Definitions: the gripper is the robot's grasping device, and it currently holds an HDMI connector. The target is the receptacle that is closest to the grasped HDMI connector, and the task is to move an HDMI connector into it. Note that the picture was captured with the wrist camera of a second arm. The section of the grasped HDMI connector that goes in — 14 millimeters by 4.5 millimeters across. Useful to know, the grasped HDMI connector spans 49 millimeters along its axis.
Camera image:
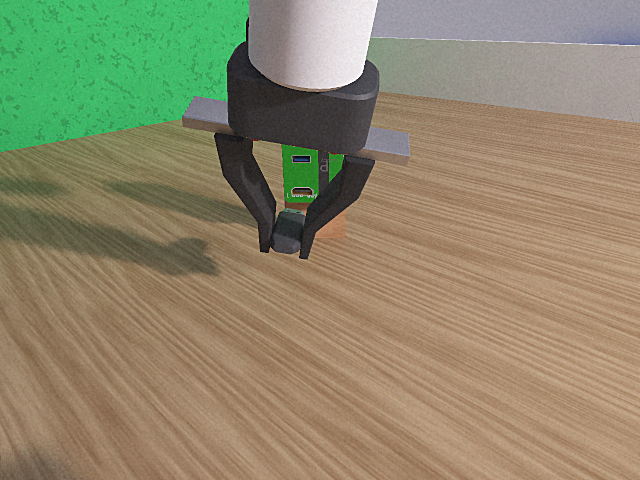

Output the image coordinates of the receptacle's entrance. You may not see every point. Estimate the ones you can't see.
(302, 191)
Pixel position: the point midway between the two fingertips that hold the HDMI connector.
(286, 243)
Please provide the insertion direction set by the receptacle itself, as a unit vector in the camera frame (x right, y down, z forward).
[0.05, -0.43, 0.90]
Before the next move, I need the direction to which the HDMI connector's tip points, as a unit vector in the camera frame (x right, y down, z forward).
[0.05, -0.44, 0.90]
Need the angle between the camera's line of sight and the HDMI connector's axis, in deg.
25 degrees
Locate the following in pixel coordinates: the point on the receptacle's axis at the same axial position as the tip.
(296, 212)
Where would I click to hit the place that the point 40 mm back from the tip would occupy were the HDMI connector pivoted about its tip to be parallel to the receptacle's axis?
(285, 241)
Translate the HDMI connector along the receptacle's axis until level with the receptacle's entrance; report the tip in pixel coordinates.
(299, 190)
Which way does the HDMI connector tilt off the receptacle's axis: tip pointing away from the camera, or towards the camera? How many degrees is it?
0 degrees
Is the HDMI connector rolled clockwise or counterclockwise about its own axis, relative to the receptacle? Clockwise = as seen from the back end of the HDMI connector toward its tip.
Clockwise
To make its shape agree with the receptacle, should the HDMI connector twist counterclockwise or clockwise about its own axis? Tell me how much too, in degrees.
Counterclockwise, 10 degrees
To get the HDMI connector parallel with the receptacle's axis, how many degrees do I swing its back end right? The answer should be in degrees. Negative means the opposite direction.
0
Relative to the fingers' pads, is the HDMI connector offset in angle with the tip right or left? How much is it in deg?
0 degrees
